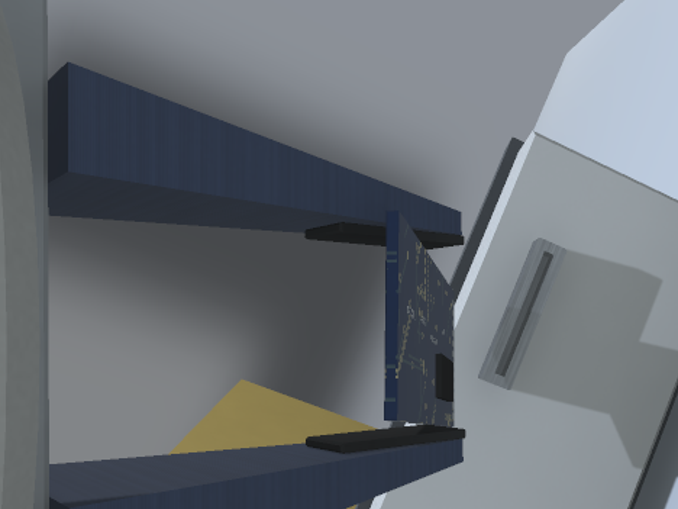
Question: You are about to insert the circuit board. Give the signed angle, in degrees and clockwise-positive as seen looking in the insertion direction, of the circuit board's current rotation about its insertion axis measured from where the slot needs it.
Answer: -22.6°

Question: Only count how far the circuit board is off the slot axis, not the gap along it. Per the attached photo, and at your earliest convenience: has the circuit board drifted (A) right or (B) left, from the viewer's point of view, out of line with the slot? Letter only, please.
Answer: B

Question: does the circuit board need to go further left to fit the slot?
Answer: no

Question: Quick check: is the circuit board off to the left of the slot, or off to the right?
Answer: It's off to the left.

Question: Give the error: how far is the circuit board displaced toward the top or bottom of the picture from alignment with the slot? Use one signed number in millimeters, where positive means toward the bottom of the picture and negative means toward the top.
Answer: +9.1 mm

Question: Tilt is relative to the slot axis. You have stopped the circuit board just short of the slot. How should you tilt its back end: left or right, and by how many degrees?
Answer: Right, 10.9°

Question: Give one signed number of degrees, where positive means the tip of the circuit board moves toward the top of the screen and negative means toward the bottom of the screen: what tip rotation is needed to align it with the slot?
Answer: 7.8

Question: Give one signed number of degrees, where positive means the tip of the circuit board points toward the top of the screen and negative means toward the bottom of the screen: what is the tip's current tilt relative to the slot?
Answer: -7.8
